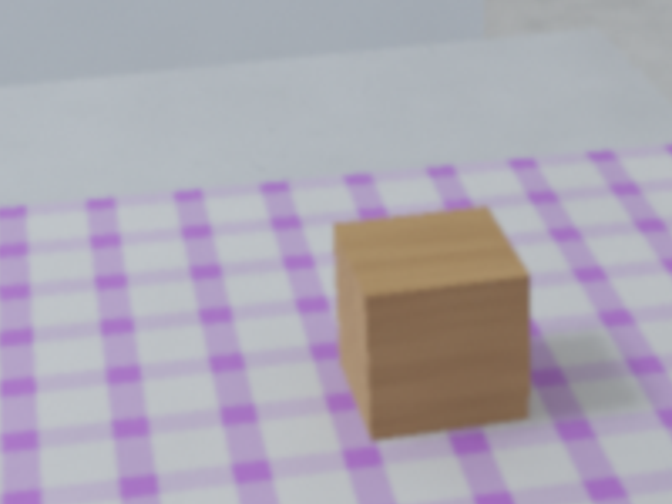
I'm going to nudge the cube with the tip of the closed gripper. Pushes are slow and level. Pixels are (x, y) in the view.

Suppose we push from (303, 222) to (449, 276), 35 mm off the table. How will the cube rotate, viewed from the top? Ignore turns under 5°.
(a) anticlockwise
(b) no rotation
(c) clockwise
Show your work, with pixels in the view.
In the view, it goes mostly right.
The center of mass is at (430, 321). Projected to the push's height, it's at (429, 287).
The push's line passes above the center of mass.
Pushing right, above the center of mass, turns it clockwise.
Answer: c
